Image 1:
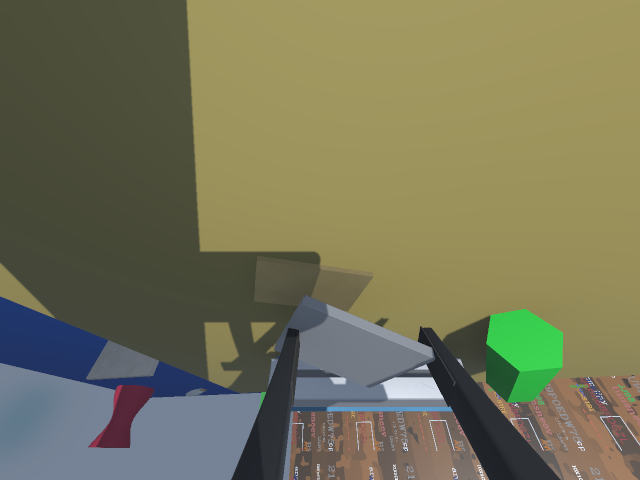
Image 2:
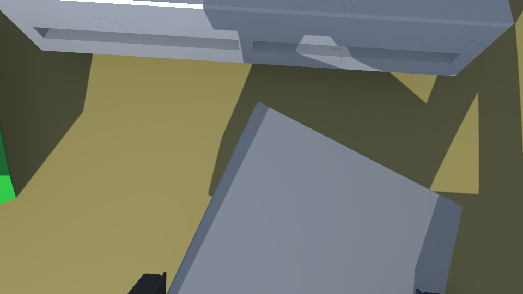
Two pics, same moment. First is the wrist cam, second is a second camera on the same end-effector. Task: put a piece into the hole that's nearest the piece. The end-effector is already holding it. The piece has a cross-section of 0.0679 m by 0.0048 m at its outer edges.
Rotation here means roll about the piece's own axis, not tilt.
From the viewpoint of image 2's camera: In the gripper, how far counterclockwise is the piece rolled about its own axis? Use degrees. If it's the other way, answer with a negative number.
-15
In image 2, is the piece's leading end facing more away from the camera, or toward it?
away
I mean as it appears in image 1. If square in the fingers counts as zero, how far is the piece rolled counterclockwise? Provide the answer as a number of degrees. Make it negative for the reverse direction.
-15
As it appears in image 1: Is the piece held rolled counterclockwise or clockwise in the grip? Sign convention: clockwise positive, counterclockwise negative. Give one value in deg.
15
